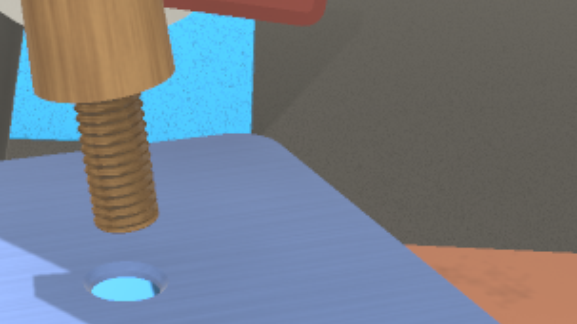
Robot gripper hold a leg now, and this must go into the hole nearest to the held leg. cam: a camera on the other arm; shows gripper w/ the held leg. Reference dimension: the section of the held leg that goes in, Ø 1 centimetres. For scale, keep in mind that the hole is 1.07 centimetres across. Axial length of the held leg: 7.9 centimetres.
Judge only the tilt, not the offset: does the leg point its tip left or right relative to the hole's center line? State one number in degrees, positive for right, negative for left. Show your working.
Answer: Tip at [127, 219]
30 mm back along its center line: [95, 23]
If it were straight, that would be at [124, 20]
The difference has a component of 29.4 px left
At about 7.27 px/mm, that's 29.4 / 7.27 = 4.0 mm
Its tail end leans asin(4.0 / 30) = 8° that way, so its tip points right
Answer: 8
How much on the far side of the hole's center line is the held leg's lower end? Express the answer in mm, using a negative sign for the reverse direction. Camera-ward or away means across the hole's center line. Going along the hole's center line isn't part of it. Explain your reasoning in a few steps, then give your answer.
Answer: Tip at [127, 219], hole at [125, 280]
Gap along the axis ≈ 10.1 mm
Pushed straight in, it lands at [127, 280]
Its miss has a component of 0.1 px towards the camera
Scale that way ≈ 3.11 px/mm
Offset = 0.1 / 3.11 = 0.0 mm
Answer: 0.0
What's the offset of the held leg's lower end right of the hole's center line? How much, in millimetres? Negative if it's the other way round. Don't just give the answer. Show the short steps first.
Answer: Tip at [127, 219], hole at [125, 280]
Gap along the axis ≈ 10.1 mm
Pushed straight in, it lands at [127, 280]
Its miss has a component of 2.1 px right
Scale that way ≈ 6.64 px/mm
Offset = 2.1 / 6.64 = 0.3 mm
Answer: 0.3
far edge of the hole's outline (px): [125, 264]
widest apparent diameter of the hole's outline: 71 px
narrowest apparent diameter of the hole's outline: 33 px
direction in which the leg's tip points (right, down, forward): [0.16, 0.92, 0.37]
